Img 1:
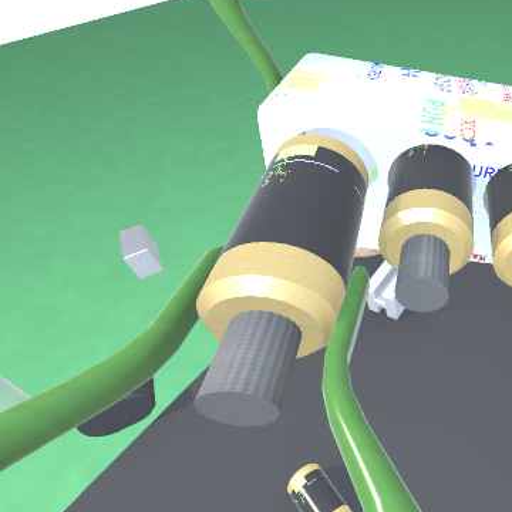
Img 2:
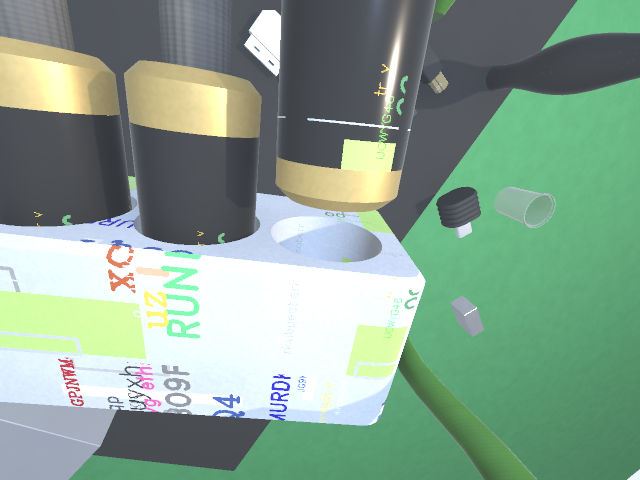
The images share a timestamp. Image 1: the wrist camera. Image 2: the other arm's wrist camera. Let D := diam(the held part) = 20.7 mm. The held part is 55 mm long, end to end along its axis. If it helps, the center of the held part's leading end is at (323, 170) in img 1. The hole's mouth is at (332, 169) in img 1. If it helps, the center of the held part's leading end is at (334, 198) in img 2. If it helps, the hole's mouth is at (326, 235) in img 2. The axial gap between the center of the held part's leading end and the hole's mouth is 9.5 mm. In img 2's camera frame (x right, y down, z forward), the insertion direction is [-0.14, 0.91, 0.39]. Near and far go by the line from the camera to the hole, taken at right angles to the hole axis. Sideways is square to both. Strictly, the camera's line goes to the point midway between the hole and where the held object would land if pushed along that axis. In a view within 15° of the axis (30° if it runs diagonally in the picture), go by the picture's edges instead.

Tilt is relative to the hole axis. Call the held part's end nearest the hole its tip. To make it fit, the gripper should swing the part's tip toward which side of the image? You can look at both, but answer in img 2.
Left
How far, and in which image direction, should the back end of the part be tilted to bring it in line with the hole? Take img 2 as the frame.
3° to the right
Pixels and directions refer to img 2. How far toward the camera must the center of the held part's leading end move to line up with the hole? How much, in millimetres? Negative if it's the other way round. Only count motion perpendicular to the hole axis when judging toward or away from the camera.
-6
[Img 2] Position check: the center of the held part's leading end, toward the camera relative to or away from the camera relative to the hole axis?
Toward
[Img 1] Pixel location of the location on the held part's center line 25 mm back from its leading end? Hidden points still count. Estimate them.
(296, 248)
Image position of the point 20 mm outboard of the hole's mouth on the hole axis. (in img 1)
(311, 219)
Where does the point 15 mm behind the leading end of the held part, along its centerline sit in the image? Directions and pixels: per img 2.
(345, 103)
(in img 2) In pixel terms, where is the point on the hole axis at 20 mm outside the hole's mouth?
(343, 133)
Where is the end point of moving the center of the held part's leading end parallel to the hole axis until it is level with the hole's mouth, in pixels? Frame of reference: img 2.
(326, 247)
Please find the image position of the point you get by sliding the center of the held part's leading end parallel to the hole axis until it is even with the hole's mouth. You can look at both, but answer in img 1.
(333, 149)
